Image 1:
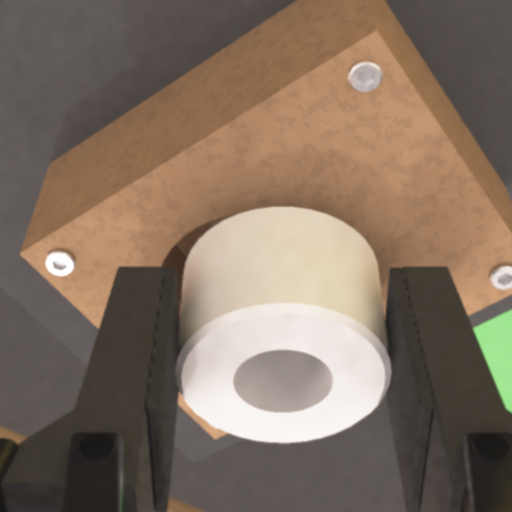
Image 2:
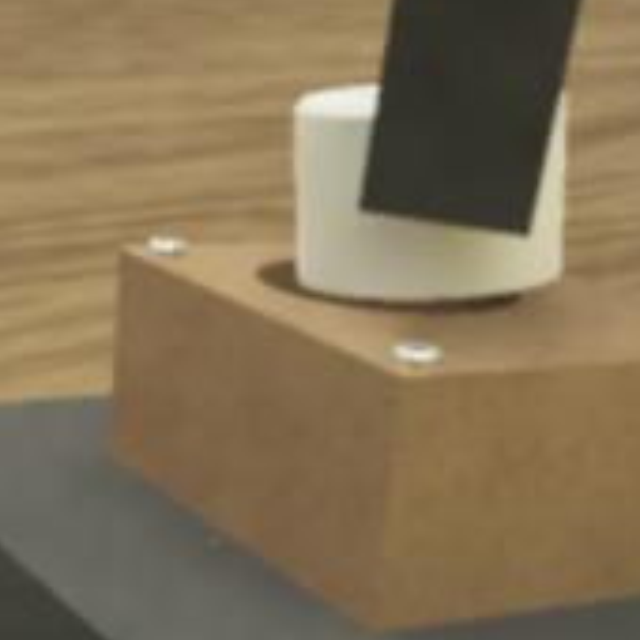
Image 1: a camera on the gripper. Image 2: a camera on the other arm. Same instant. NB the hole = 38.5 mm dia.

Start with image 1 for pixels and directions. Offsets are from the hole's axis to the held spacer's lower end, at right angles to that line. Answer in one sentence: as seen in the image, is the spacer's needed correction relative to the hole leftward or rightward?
Its needed correction is leftward.

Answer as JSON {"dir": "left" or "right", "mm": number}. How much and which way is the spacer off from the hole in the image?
{"dir": "right", "mm": 4.9}

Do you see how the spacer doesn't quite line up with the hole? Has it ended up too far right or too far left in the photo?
It's ended up too far right.

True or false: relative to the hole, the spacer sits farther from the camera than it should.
False

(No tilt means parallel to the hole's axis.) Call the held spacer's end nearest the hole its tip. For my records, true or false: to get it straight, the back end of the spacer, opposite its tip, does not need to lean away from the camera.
True

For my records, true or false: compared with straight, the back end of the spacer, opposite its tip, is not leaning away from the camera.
False
